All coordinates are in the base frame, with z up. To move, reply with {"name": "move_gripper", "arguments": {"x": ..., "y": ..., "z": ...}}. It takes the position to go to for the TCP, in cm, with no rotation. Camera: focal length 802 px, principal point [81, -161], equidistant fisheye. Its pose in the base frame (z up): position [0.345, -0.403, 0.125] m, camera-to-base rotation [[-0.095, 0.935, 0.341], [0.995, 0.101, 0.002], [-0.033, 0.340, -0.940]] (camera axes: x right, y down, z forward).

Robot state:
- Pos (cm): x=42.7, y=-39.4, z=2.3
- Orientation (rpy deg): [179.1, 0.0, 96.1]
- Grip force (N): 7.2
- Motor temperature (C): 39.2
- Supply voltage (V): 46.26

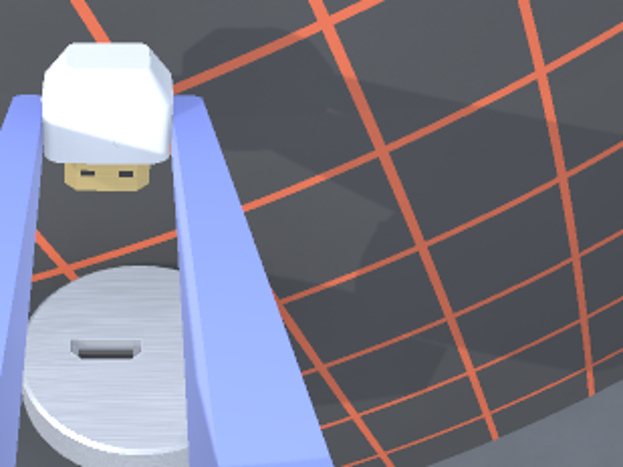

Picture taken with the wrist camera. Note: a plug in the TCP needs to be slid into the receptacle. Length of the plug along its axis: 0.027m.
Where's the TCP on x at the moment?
42.7
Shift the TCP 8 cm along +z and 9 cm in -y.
{"name": "move_gripper", "arguments": {"x": 42.7, "y": -48.4, "z": 10.3}}
